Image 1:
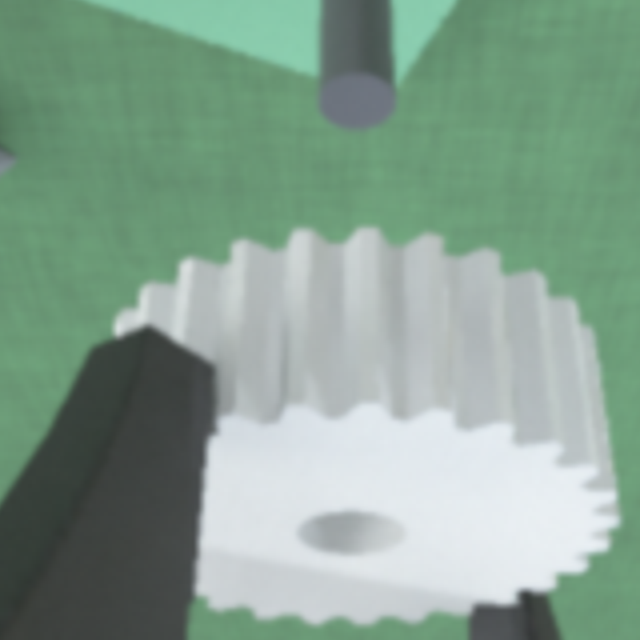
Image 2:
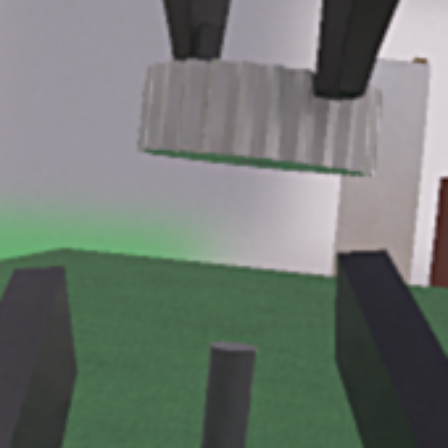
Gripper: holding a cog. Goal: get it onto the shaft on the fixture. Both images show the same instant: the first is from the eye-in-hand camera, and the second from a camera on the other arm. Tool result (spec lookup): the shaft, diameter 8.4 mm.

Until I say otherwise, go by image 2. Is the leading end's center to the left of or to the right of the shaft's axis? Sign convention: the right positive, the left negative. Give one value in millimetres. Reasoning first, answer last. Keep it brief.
Leading end at [255, 163], shaft at [233, 346]
Gap along the axis ≈ 33.4 mm
Pushed straight on, it lands at [237, 346]
Its miss has a component of 4.1 px to the right
Scale that way ≈ 5.49 px/mm
Offset = 4.1 / 5.49 = 0.7 mm
Final answer: 0.7
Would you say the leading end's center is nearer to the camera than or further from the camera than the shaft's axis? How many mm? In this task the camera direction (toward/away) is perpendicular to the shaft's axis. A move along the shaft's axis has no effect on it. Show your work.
Image 2: leading end at [255, 163], shaft at [233, 346]
Image 1: leading end at [352, 375], shaft at [357, 102]
Let g be the gap along the axis, d the offset away from image 2's camera, and s the offset to the right in image 2
s ≈ 0.7 mm
In image 2 it looks 33.0 mm out along the axis: 0.98 g + 0.18 d = 33.0
In image 1 it looks 24.1 mm out along the axis: 0.71 g + 0.7 d + 0.05 s = 24.1
Solving: g = 33.6 mm, d = 0.3 mm
Final answer: 0.3 mm further
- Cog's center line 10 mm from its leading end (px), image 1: [351, 478]
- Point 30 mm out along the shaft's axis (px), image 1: [359, 339]
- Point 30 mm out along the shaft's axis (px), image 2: [249, 181]
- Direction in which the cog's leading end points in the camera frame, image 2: [-0.10, 0.99, 0.10]
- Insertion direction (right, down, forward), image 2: [-0.09, 0.99, 0.12]
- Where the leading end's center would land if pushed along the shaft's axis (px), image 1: [350, 106]
